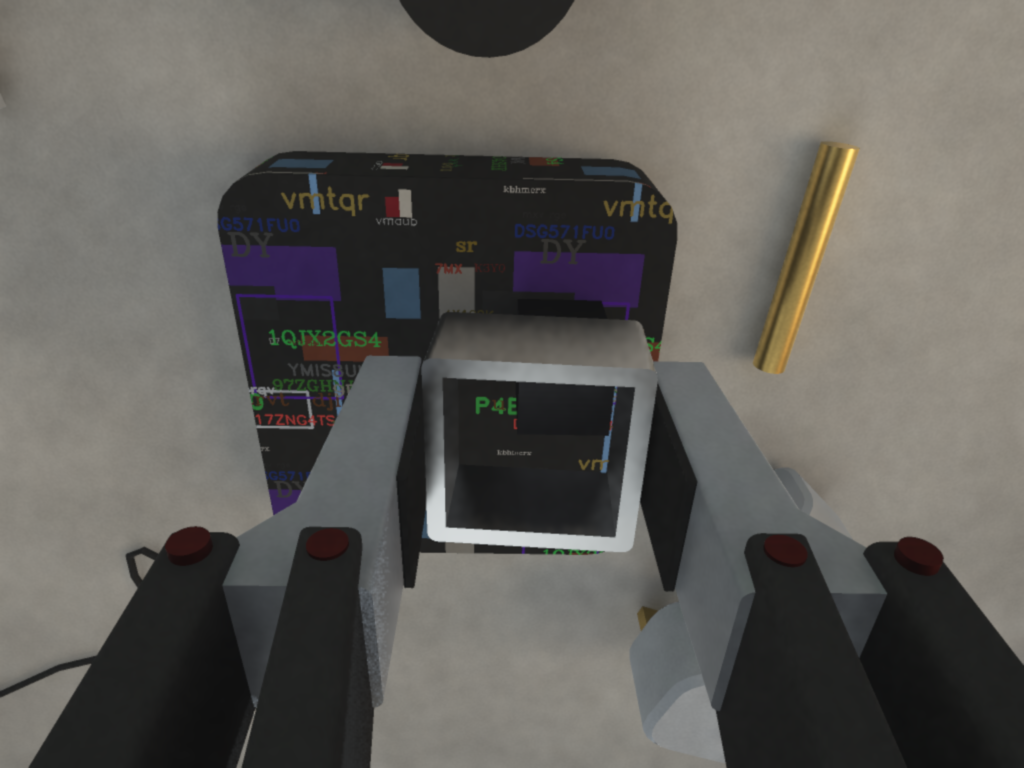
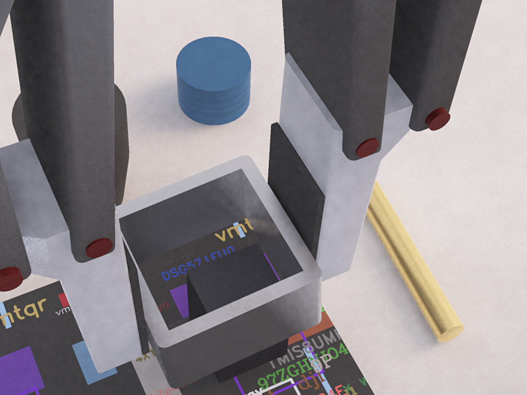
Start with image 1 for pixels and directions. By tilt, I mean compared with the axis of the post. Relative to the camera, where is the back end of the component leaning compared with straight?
Toward the camera
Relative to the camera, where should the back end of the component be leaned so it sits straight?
Away from the camera
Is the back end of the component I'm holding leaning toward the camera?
Yes.
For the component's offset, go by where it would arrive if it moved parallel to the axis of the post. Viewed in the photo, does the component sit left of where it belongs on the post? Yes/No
Yes
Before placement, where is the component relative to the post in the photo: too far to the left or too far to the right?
It's too far to the left.
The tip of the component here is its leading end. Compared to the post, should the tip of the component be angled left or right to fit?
Left.
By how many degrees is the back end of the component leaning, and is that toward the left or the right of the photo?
3°, toward the left.
